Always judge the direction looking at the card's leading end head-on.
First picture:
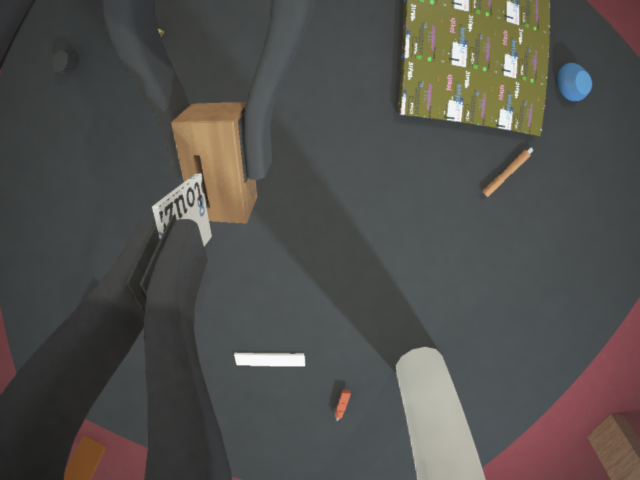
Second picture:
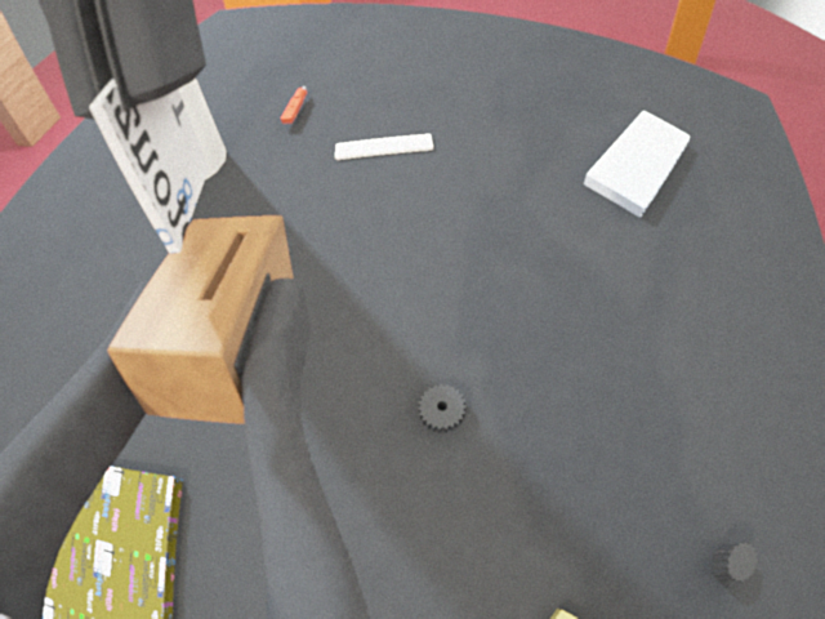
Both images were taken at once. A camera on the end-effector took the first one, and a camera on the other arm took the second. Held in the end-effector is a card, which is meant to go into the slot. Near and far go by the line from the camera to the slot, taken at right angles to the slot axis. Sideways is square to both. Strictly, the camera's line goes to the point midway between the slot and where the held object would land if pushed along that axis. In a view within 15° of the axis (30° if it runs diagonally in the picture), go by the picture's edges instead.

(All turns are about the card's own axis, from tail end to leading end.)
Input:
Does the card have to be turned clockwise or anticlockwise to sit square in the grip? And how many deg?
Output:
anticlockwise, 3°
